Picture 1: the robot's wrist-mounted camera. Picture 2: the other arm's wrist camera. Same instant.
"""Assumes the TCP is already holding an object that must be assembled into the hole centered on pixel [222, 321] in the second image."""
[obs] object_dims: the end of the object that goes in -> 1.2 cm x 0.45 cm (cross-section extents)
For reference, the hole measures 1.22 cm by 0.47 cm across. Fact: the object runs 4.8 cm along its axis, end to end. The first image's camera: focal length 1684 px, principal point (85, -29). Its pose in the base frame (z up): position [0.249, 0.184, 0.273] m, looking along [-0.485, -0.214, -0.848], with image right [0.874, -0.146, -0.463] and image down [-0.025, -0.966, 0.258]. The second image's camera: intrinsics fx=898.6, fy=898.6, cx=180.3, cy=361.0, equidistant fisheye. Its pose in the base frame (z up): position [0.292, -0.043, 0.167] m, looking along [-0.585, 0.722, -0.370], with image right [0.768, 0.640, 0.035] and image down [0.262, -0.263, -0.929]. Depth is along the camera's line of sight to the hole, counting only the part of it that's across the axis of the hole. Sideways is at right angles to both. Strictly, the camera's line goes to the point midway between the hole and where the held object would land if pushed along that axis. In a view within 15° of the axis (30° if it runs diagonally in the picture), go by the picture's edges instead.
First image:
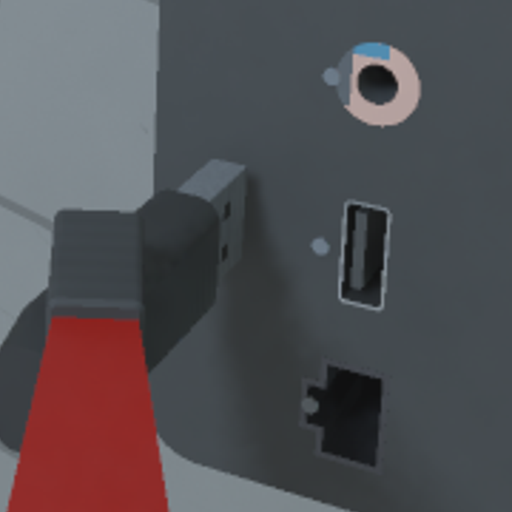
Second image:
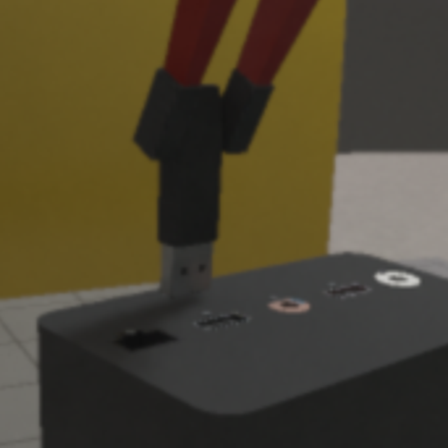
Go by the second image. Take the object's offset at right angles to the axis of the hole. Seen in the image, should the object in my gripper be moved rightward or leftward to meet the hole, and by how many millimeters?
Rightward, 8.5 mm
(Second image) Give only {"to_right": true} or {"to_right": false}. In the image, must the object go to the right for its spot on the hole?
{"to_right": true}
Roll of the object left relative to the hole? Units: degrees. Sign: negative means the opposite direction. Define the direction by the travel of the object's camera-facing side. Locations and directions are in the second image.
1
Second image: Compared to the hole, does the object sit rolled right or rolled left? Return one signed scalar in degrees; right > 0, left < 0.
-1
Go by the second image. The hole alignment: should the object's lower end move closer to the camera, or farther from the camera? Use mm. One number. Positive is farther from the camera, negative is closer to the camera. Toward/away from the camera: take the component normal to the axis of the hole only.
-14.1
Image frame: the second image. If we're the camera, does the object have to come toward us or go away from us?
toward us
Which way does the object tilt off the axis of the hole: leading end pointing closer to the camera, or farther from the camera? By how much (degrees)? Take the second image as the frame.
0°
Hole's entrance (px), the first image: (364, 255)
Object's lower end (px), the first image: (227, 208)
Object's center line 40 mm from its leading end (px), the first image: (65, 364)
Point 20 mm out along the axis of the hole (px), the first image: (302, 332)
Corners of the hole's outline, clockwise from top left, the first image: (347, 202), (388, 211), (380, 308), (340, 298)
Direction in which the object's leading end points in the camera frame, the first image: [0.46, -0.26, 0.85]
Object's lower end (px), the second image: (185, 291)
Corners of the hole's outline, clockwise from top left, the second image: (194, 323), (235, 313), (250, 319), (208, 329)
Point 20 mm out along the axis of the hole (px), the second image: (227, 232)
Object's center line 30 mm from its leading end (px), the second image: (190, 163)
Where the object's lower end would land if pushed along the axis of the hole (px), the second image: (185, 300)
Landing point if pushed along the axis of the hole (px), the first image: (234, 201)
